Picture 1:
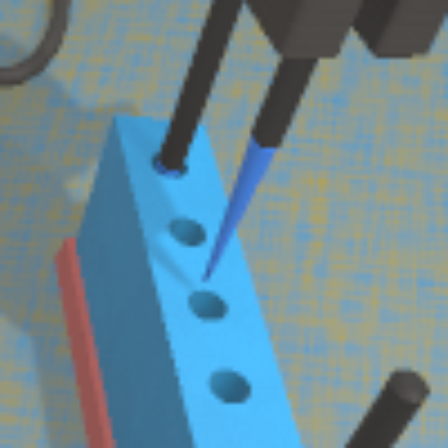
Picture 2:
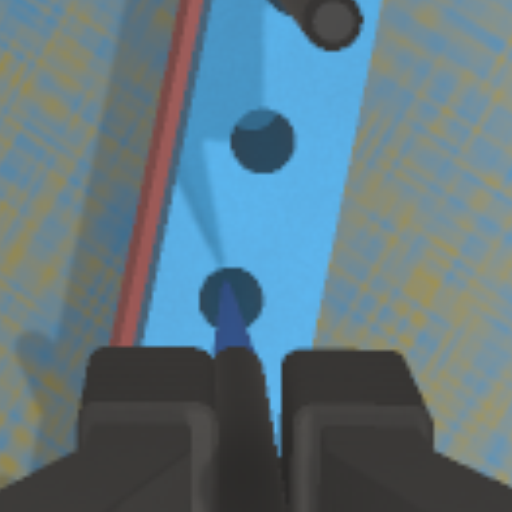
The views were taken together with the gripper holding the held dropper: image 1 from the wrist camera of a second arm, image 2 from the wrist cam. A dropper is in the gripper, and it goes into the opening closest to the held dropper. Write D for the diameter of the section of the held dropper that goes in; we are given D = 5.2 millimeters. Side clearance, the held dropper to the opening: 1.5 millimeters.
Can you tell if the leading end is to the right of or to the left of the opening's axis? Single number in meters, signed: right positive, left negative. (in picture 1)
-0.0024

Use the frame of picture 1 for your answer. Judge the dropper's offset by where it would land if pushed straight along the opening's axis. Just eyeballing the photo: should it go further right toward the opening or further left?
It should go further right.

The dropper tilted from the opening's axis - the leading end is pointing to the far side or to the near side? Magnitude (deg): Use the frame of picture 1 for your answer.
0.0°

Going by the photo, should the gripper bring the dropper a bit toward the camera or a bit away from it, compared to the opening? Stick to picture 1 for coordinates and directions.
A bit toward the camera, 1.7 mm.

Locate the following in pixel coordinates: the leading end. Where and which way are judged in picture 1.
[204, 281]

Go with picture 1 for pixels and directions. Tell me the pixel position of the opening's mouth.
[207, 305]

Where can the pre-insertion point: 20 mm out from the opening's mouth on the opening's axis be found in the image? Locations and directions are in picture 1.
[239, 233]

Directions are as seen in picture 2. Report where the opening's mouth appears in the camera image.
[231, 299]

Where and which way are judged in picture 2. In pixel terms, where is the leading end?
[226, 285]

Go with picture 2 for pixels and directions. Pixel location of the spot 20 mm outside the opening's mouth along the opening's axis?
[236, 344]

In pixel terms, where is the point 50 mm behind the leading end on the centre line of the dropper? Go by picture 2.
[240, 417]

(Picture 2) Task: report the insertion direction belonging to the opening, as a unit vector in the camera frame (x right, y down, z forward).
[0.00, 0.00, 1.00]

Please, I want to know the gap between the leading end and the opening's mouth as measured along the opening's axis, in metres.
0.0041 m

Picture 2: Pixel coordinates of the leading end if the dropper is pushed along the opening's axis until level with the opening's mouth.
[225, 277]

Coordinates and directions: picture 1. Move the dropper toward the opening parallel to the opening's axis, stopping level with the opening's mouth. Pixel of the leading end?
[198, 295]

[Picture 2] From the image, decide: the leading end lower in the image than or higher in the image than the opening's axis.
Higher

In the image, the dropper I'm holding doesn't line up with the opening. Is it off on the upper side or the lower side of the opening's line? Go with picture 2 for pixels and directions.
upper
